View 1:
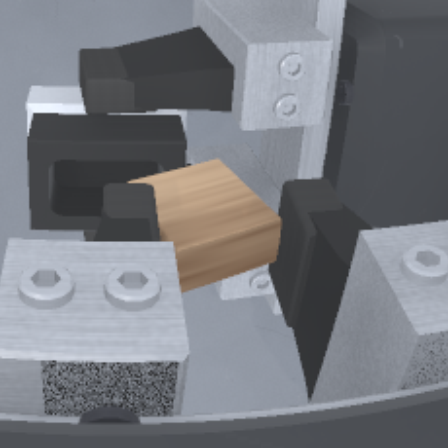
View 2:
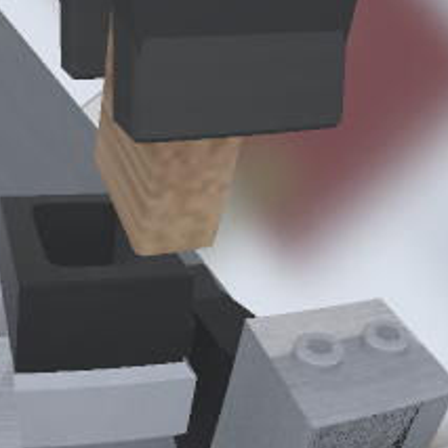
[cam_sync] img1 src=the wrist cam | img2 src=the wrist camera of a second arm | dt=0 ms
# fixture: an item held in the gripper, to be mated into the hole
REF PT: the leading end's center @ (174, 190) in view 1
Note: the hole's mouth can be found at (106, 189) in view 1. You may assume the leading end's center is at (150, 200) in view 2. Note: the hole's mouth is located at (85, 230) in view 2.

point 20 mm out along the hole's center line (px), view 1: (106, 252)
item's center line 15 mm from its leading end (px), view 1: (213, 237)
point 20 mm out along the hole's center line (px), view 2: (92, 80)
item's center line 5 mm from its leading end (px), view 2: (157, 164)
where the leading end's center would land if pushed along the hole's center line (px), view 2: (144, 266)
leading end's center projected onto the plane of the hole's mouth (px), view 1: (170, 167)
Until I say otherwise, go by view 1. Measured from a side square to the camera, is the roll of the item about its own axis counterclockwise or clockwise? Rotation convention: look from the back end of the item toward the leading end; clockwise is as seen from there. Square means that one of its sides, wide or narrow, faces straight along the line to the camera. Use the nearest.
clockwise
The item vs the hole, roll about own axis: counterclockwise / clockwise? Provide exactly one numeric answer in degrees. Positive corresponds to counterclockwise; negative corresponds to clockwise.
5
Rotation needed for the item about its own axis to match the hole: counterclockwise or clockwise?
clockwise
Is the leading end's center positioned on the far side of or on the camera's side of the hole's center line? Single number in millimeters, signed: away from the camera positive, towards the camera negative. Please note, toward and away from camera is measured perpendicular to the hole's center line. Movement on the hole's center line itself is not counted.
-3.4
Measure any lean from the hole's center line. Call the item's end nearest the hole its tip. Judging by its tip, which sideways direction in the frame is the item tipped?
Left
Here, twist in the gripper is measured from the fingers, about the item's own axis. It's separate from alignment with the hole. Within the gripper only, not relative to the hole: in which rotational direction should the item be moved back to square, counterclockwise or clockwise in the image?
Clockwise
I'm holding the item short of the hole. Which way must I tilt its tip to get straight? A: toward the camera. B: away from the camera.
B
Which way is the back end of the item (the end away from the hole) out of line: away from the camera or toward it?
Away from the camera
